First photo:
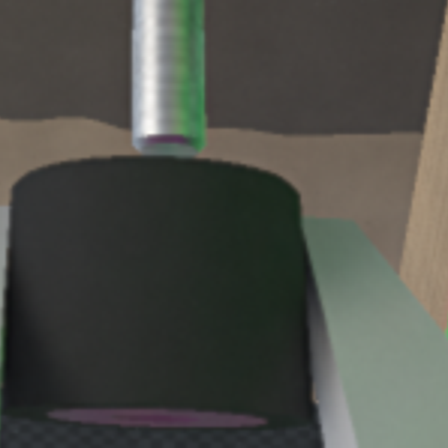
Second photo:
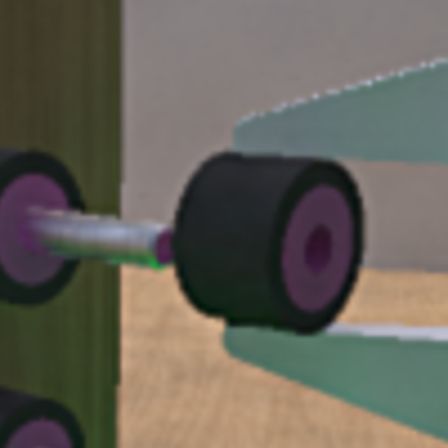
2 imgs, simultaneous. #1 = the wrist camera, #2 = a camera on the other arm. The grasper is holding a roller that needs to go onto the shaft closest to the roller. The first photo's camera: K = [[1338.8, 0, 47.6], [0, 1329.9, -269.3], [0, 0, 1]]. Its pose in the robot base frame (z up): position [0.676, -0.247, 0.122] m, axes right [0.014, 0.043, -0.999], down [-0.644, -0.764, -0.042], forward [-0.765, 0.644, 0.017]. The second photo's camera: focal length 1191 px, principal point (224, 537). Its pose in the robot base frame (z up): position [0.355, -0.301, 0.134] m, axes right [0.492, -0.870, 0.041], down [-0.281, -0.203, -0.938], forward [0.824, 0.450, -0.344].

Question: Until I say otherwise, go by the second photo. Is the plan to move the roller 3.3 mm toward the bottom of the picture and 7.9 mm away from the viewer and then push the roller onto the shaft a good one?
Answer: No. That move goes the wrong way. Shift the roller 3.3 mm toward the bottom of the picture and 7.9 mm toward the viewer. Then slide it straight on.

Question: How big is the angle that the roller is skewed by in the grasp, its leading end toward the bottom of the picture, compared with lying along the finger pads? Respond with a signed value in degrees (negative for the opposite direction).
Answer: 0
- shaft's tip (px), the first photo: (168, 151)
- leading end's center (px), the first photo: (154, 188)
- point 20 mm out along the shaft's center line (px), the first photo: (169, 352)
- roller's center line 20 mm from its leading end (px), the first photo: (155, 409)
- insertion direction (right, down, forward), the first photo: [0.04, -0.85, 0.53]
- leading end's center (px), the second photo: (221, 235)
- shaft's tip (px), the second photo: (165, 248)
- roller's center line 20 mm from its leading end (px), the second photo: (315, 249)
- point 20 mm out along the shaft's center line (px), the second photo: (257, 260)
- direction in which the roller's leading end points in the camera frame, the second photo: [-0.78, -0.25, 0.57]
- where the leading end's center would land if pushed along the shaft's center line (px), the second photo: (195, 232)
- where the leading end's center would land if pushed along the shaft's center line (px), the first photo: (154, 129)
